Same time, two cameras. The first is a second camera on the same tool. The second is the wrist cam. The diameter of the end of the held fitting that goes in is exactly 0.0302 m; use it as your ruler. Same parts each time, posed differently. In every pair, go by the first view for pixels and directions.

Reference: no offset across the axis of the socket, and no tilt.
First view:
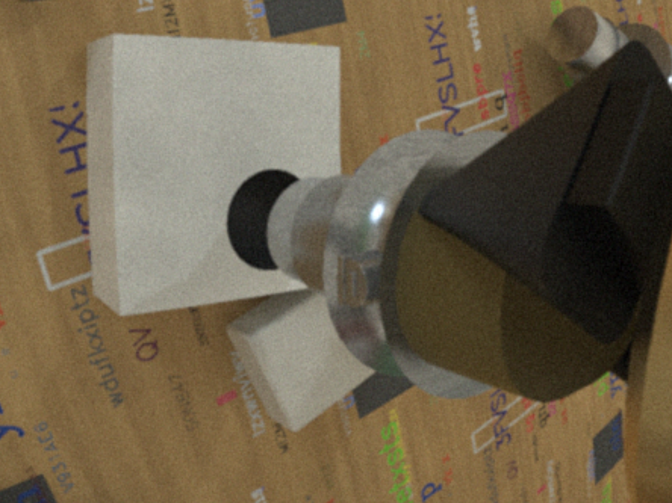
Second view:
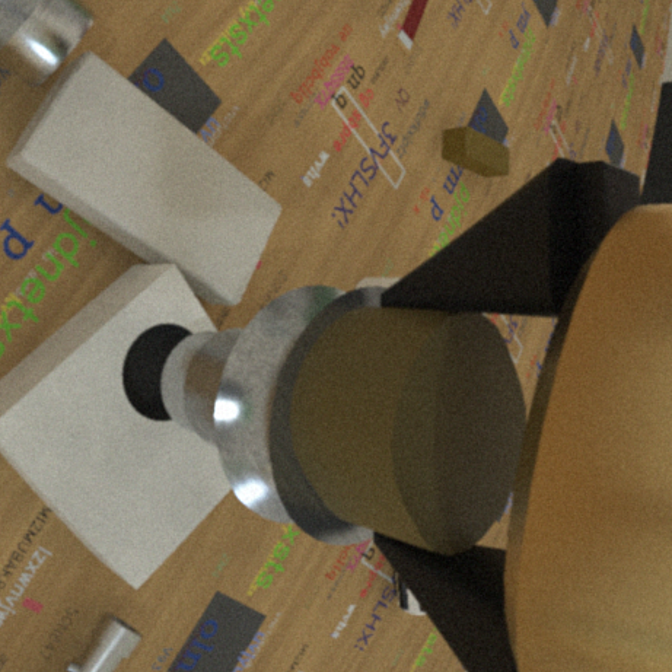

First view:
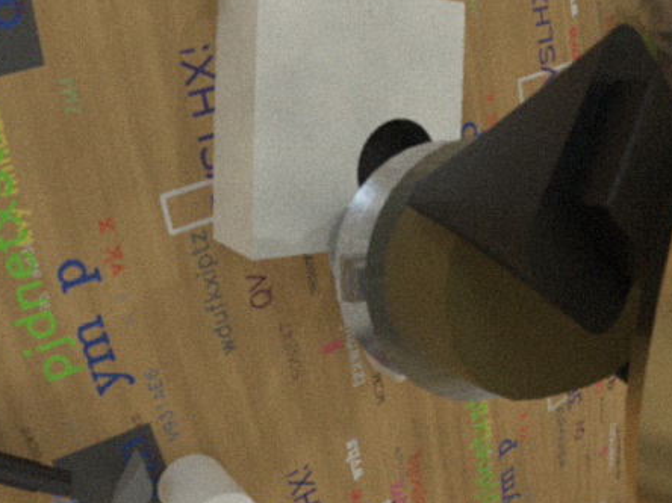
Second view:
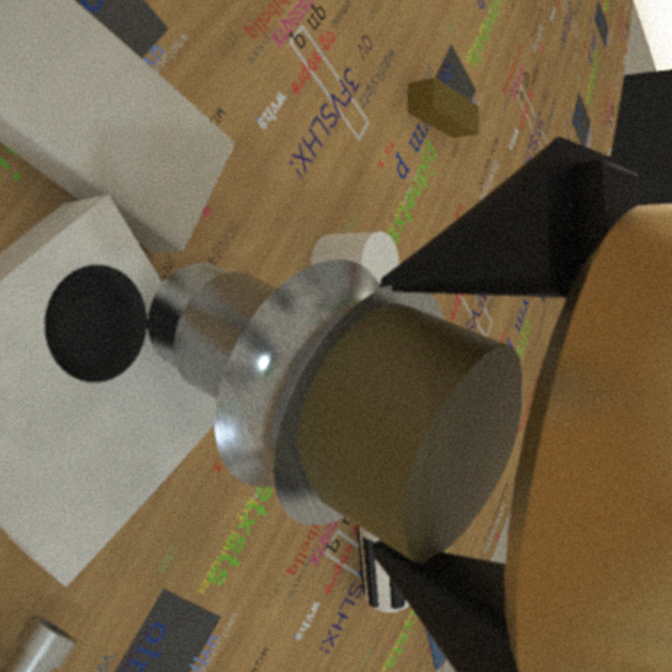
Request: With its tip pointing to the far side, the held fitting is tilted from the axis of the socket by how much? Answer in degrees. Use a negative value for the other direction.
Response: 16

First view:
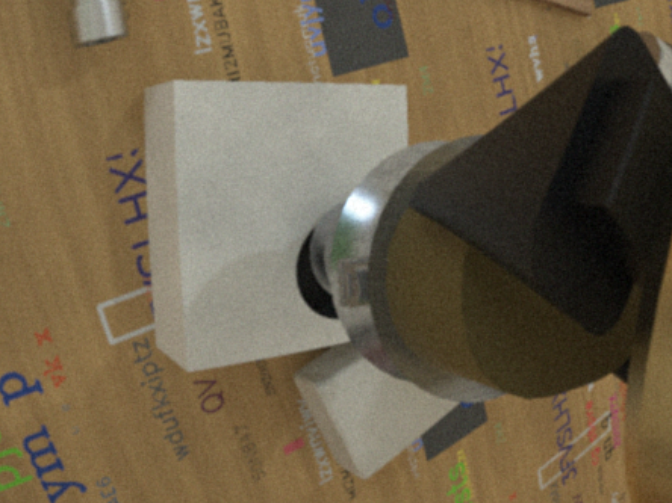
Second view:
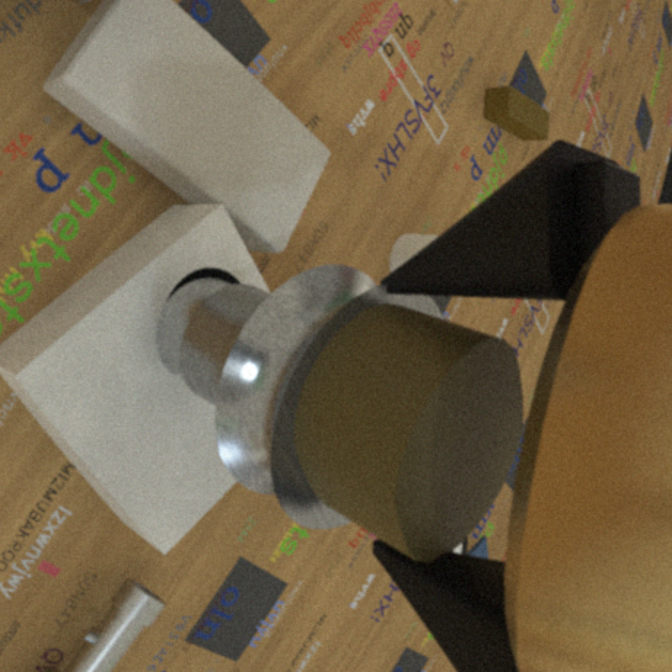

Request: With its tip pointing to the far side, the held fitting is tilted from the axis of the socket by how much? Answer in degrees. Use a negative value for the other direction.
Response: 9
